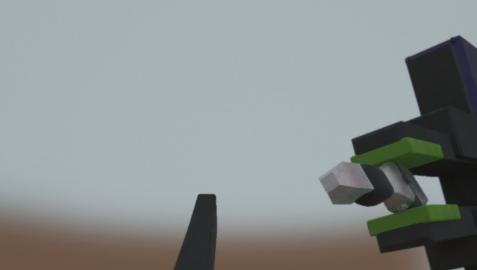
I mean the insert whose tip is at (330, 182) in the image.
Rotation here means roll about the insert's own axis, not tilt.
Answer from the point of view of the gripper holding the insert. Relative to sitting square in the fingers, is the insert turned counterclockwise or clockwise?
Clockwise
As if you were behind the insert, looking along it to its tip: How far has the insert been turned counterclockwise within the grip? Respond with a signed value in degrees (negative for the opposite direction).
-16
